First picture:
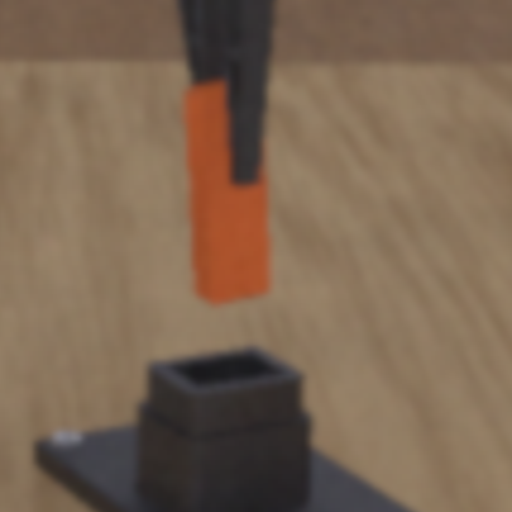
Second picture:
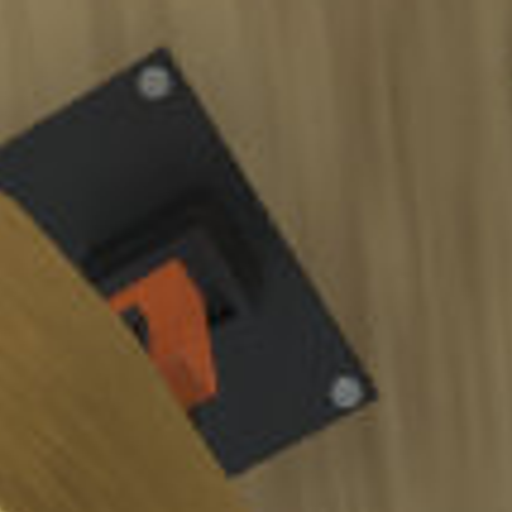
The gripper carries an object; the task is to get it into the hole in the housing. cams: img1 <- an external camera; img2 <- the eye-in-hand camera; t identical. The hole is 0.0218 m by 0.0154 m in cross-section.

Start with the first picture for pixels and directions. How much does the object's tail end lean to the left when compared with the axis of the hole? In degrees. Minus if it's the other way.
4
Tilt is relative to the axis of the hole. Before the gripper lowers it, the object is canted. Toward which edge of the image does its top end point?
Left
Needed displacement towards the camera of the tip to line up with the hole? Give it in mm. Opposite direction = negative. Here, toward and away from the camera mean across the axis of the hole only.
-8
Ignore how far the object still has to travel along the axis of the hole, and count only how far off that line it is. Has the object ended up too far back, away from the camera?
No
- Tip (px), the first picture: [232, 296]
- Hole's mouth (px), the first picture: [225, 369]
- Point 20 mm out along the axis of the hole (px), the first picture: [228, 282]
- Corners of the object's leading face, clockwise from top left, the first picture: [200, 298], [251, 287], [265, 294], [214, 306]
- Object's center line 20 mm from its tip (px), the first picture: [228, 206]
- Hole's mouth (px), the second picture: [167, 308]
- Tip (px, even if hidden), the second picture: [153, 297]
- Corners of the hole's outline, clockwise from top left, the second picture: [97, 303], [195, 246], [238, 314], [140, 370]
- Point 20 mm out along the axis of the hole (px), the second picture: [161, 344]
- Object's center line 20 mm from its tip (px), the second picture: [154, 334]
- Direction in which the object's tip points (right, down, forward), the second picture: [0.00, -0.17, 0.99]
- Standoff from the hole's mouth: 19 mm
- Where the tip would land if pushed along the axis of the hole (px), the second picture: [160, 267]
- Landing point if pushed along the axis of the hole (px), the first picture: [230, 382]
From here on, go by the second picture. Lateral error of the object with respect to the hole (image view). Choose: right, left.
Left
